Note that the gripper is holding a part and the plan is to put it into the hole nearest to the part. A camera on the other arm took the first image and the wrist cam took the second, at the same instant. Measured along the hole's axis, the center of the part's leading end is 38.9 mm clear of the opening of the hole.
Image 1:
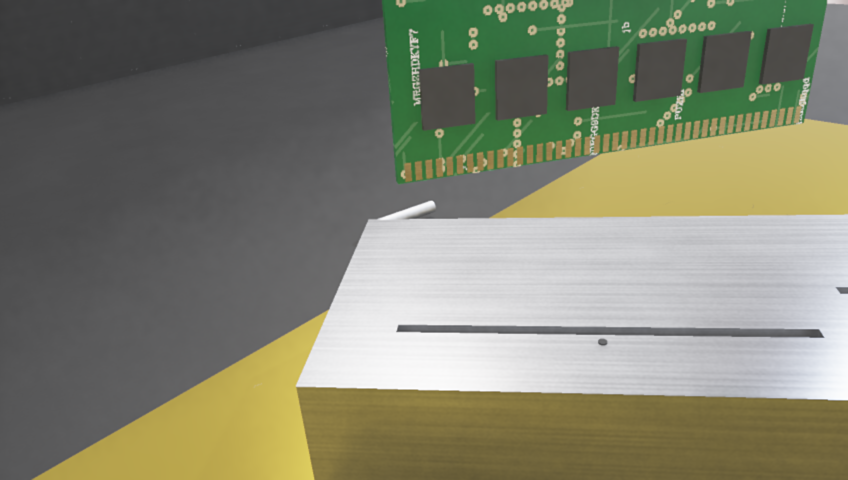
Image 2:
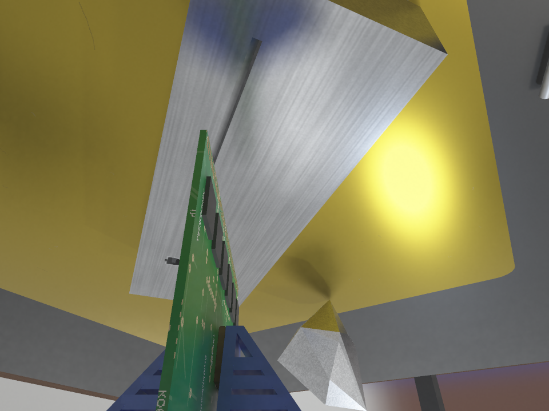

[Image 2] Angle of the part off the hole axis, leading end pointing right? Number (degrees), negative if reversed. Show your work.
Leading end at [225, 232]
50 mm back along its center line: [211, 403]
If it were straight, that would be at [208, 402]
The difference has a component of 3.0 px right
At about 4.13 px/mm, that's 3.0 / 4.13 = 0.7 mm
Its back end leans asin(0.7 / 50) = 1° that way, so its leading end points left
Answer: -1

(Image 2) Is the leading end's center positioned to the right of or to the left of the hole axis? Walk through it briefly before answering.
Leading end at [225, 232], hole at [218, 144]
Gap along the axis ≈ 38.9 mm
Pushed straight in, it lands at [232, 150]
Its miss has a component of 15.4 px right
Scale that way ≈ 2.58 px/mm
Offset = 15.4 / 2.58 = 6.0 mm
Answer: right

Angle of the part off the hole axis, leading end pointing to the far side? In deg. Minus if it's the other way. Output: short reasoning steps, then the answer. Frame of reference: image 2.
Leading end at [225, 232]
50 mm back along its center line: [211, 403]
If it were straight, that would be at [208, 402]
The difference has a component of 0.7 px to the far side
At about 0.77 px/mm, that's 0.7 / 0.77 = 0.9 mm
Its back end leans asin(0.9 / 50) = 1° that way, so its leading end points to the near side
Answer: -1

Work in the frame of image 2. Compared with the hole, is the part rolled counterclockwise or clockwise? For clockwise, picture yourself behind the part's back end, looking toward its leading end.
counterclockwise

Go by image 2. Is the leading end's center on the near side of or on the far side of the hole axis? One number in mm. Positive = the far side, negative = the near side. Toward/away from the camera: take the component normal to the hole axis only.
2.4

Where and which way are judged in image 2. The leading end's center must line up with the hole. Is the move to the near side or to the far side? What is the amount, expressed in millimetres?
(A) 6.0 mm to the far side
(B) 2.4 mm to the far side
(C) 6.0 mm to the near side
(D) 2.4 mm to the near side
D

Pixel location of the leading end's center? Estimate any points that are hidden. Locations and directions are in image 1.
[612, 151]

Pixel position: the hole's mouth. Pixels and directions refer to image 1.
[600, 330]

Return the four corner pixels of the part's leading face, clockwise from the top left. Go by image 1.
[407, 180], [789, 122], [795, 124], [409, 183]

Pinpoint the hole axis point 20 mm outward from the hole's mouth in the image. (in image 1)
[605, 249]

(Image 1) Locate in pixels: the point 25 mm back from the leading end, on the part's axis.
[621, 21]

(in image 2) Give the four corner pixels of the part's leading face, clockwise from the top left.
[201, 136], [208, 136], [238, 285], [234, 286]

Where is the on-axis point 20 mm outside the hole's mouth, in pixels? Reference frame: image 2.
[212, 182]

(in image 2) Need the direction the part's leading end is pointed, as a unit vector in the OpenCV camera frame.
[-0.02, -0.80, 0.60]

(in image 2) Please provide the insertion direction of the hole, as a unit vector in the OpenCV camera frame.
[-0.01, -0.79, 0.62]

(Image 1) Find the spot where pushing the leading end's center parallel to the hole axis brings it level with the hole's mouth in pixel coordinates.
[603, 314]

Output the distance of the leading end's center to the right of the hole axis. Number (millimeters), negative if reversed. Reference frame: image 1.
0.4
